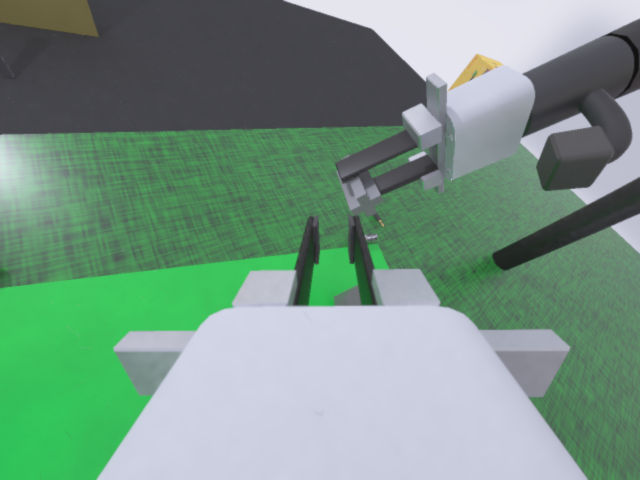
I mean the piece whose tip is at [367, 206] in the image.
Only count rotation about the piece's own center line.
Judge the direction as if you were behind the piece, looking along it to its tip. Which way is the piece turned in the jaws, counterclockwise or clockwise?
clockwise

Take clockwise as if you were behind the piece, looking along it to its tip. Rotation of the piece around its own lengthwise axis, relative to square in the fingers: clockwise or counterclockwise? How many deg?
clockwise, 6°
